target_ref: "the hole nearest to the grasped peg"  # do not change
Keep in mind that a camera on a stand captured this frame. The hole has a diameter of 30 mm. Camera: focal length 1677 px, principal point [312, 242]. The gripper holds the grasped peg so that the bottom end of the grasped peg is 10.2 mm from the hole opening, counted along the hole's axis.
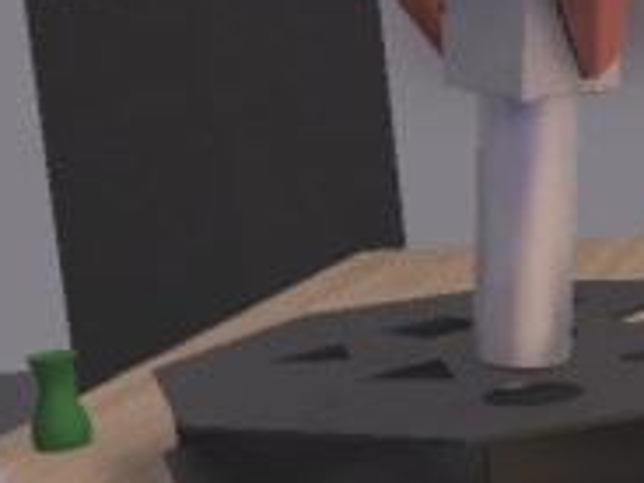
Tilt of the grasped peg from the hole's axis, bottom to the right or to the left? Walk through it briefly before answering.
Bottom at [520, 359]
50 mm back along its center line: [525, 196]
If it were straight, that would be at [503, 194]
The difference has a component of 21.6 px to the right
At about 3.41 px/mm, that's 21.6 / 3.41 = 6.3 mm
Its tail end leans asin(6.3 / 50) = 7° that way, so its bottom points to the left
Answer: left
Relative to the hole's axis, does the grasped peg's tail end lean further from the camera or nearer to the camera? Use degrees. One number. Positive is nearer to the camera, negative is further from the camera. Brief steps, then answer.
If it were straight, the grasped peg would be seen about 78° from end-on
It's seen about 73° from end-on
Its tail end leans 78 - 73 = 5° nearer to the camera, so its bottom points further from the camera
Answer: 5
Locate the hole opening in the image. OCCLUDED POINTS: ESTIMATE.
[532, 393]
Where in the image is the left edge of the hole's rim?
[483, 397]
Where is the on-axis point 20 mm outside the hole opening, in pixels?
[526, 328]
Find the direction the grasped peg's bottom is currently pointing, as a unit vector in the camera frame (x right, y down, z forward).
[0.00, 0.97, 0.24]
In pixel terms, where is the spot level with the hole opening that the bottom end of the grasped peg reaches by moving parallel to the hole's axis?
[524, 392]
